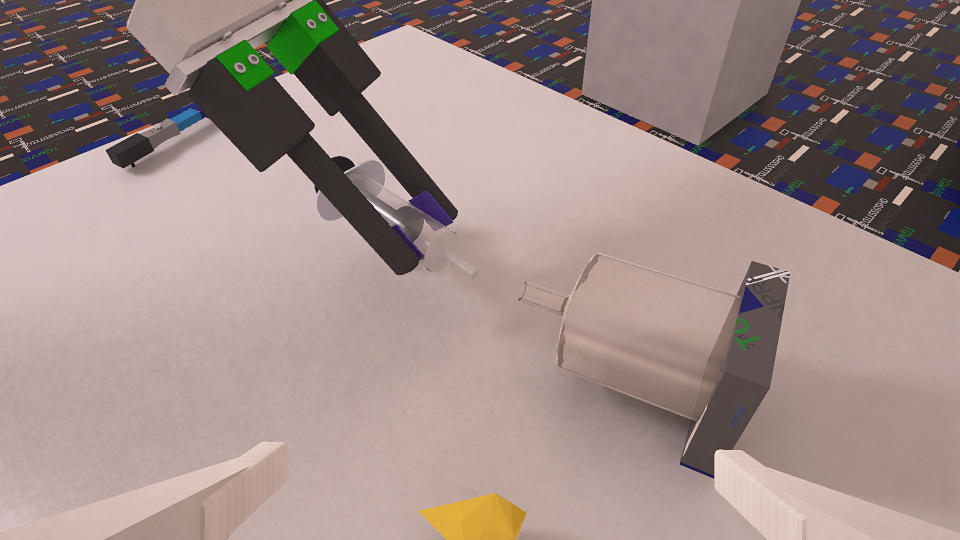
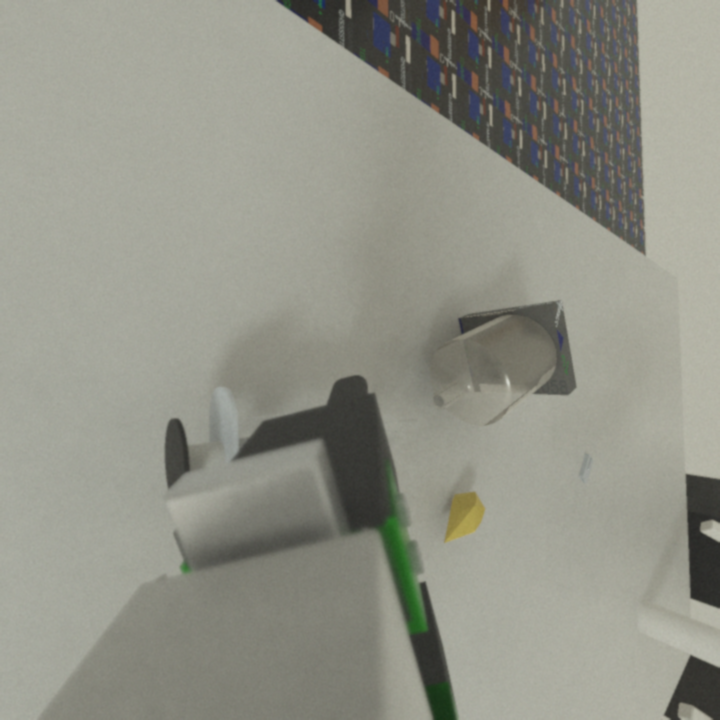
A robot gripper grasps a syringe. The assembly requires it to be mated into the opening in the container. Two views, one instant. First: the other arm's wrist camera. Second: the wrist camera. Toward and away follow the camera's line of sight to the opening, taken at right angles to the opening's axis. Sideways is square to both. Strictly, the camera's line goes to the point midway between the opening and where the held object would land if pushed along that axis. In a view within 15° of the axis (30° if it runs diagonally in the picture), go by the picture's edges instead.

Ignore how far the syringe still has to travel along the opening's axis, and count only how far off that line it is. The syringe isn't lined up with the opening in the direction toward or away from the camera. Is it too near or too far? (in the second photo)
Too near
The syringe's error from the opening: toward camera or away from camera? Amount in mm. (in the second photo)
Toward camera, 1.6 mm.
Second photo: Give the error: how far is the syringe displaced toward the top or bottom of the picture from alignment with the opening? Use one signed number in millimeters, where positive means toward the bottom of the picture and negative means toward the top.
+3.4 mm
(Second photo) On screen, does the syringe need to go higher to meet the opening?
Yes
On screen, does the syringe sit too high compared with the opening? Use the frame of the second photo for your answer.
No
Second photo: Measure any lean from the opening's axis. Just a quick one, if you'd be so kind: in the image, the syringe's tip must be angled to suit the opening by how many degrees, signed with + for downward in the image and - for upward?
-16°
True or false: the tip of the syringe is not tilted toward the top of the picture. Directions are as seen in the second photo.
True
